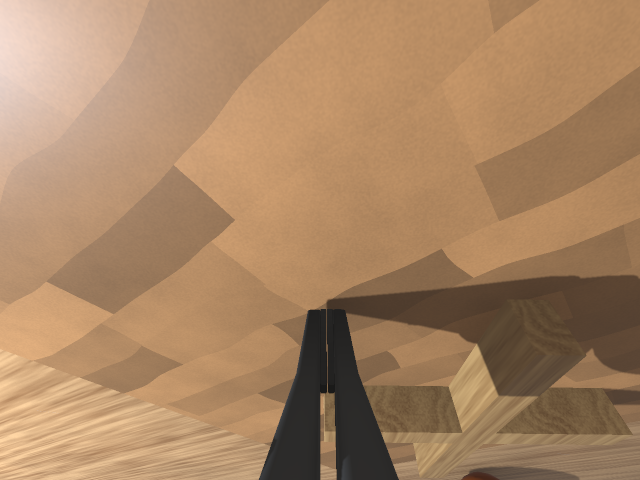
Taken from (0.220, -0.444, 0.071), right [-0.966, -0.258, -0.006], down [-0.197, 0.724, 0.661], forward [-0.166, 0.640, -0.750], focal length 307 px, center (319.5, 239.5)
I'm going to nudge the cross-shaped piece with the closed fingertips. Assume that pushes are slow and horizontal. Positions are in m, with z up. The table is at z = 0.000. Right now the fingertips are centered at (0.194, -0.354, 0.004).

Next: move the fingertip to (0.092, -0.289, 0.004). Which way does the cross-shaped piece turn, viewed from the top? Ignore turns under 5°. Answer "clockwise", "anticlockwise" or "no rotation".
no rotation
